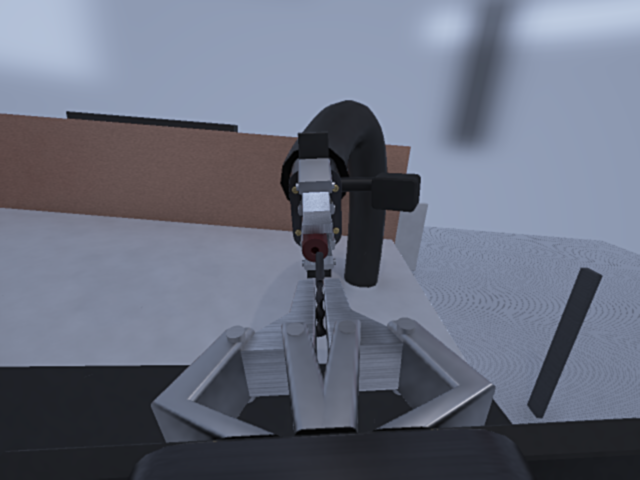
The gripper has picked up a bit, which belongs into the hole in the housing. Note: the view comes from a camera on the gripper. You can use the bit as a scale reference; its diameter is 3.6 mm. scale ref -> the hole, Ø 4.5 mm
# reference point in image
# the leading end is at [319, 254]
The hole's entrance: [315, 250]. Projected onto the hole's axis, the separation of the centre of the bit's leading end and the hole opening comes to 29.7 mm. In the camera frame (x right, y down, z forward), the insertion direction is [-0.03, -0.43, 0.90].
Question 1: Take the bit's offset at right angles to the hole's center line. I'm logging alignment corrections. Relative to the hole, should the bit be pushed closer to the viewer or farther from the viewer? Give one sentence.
It should be pushed farther from the viewer.
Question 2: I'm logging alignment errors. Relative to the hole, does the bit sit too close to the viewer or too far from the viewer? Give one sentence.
It sits too close to the viewer.
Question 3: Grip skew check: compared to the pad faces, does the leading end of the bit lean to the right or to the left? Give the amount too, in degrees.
right, 1°
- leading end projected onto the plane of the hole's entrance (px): [318, 228]
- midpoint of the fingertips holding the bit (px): [319, 299]
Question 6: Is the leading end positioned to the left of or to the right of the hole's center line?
right
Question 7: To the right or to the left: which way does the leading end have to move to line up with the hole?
left
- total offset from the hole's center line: 14 mm
